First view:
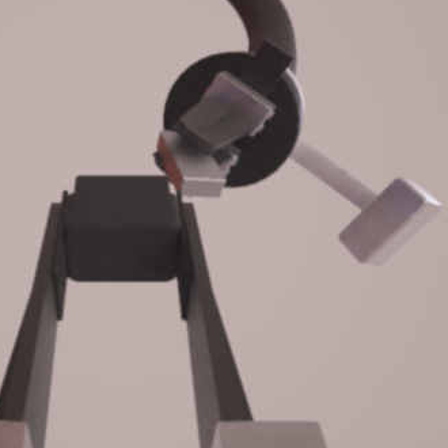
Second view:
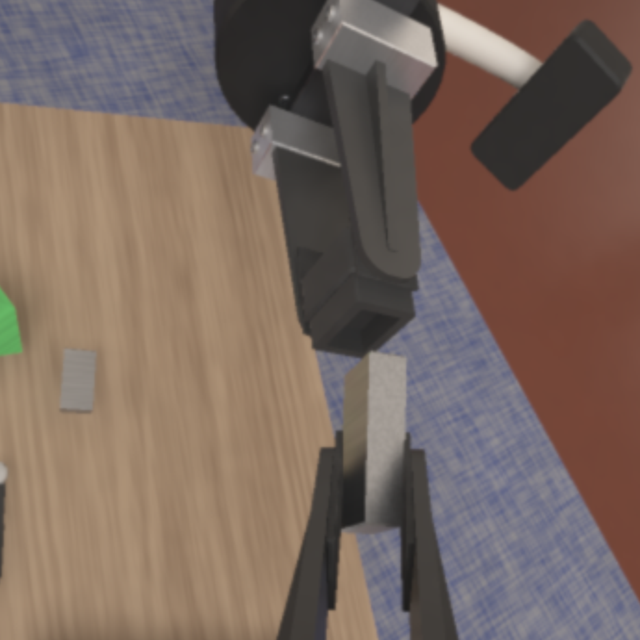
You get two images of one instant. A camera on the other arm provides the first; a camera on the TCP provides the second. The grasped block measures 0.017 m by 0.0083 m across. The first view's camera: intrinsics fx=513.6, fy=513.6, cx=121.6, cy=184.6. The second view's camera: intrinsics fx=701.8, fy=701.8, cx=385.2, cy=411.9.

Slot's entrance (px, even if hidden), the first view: (122, 200)
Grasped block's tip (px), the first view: (202, 188)
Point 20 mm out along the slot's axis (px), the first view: (122, 163)
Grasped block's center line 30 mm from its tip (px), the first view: (180, 147)
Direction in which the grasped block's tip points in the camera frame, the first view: [0.18, 0.57, -0.81]
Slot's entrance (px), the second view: (362, 332)
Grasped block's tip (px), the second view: (374, 364)
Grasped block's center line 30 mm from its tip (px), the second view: (370, 498)
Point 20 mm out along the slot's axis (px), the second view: (369, 396)
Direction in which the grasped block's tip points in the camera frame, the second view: [0.02, -0.96, 0.27]
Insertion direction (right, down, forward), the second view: [-0.11, -0.91, 0.39]
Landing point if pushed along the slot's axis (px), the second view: (362, 260)
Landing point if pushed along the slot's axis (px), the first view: (213, 241)
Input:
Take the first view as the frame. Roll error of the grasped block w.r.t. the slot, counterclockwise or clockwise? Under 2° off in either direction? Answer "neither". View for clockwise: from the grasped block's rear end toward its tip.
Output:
Counterclockwise
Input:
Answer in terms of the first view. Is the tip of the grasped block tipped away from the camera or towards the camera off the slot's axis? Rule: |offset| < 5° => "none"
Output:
none
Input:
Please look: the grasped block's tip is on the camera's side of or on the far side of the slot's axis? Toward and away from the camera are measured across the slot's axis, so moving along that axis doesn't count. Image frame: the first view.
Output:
Far side
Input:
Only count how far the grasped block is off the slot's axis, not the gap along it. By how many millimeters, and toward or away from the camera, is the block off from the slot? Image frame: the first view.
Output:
21.1 mm away from the camera.
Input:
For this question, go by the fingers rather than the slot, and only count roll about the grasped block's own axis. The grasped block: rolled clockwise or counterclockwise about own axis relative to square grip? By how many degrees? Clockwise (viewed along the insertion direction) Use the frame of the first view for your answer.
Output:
Clockwise, 20°
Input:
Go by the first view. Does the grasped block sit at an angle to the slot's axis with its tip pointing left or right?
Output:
Right
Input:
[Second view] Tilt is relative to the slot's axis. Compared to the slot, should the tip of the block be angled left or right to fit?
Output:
Left.
